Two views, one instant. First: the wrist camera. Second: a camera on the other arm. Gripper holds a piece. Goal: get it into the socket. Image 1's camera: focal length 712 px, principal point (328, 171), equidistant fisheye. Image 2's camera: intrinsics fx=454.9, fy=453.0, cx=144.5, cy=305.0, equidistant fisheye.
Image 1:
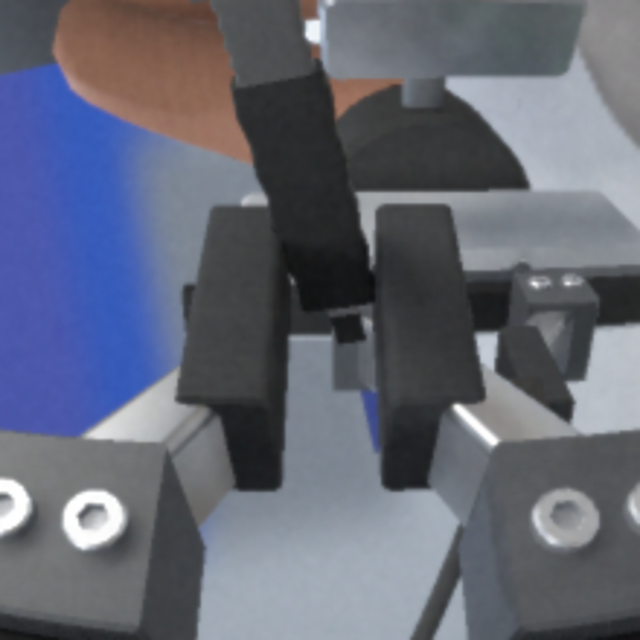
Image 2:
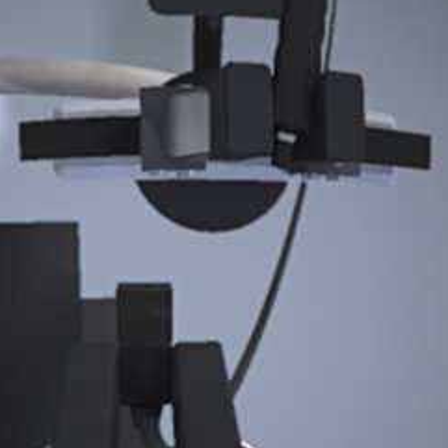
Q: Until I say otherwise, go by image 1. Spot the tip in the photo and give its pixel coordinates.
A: (352, 340)
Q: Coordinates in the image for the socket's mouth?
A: (515, 395)
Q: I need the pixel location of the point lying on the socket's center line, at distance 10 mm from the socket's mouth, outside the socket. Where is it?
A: (527, 358)
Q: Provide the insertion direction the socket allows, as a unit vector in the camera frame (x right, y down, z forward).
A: [0.01, 0.79, 0.61]
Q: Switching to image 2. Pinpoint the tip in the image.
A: (279, 168)
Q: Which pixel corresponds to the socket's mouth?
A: (144, 286)
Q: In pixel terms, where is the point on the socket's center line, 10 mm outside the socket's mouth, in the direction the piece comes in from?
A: (143, 233)
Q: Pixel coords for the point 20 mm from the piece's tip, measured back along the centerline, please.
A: (295, 75)
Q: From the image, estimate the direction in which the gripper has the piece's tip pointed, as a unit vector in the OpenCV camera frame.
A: [-0.17, 0.95, 0.24]
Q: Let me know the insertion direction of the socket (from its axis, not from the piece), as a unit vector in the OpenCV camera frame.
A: [0.02, 0.97, 0.26]
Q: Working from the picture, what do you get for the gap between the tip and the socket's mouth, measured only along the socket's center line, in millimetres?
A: 22.6
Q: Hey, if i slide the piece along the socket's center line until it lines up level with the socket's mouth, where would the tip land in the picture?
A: (277, 278)
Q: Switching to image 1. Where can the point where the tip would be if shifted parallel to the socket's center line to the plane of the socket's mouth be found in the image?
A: (350, 429)
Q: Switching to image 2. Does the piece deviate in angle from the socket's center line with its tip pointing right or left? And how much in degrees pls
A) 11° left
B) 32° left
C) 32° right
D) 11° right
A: A
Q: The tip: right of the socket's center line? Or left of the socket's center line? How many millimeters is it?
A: 26.2 mm right
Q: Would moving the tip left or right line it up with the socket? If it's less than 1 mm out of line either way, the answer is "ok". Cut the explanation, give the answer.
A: left
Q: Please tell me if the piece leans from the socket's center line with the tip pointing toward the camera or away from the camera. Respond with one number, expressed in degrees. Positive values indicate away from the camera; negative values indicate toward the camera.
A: -3
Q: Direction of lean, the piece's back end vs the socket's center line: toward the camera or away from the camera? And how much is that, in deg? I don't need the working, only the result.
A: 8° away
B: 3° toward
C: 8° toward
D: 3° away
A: D
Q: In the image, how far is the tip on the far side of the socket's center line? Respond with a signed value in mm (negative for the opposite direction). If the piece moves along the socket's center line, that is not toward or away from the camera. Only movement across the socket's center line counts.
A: +9.6
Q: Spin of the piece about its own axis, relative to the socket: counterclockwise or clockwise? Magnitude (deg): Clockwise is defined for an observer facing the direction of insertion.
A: Unclear from this view: probably between 24° clockwise and 11° counterclockwise. I'd look again from closer, or from another side.
